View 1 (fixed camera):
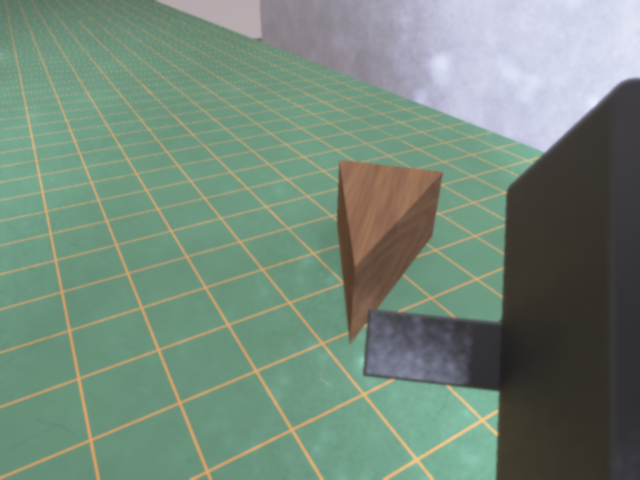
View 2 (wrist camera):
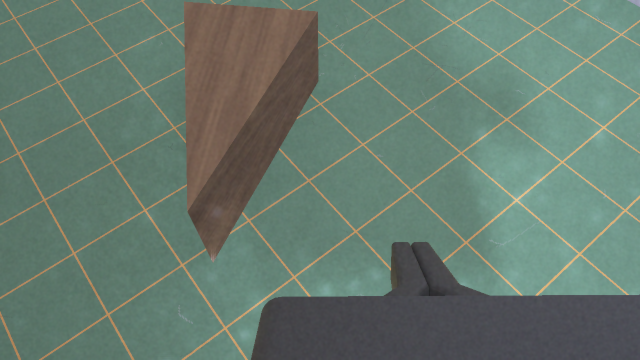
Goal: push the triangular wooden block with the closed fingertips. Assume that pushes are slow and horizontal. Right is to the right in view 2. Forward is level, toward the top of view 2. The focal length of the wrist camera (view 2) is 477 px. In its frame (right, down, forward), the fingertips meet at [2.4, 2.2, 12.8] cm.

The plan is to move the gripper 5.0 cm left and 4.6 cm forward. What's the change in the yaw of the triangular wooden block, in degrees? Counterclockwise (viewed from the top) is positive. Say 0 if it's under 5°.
-18
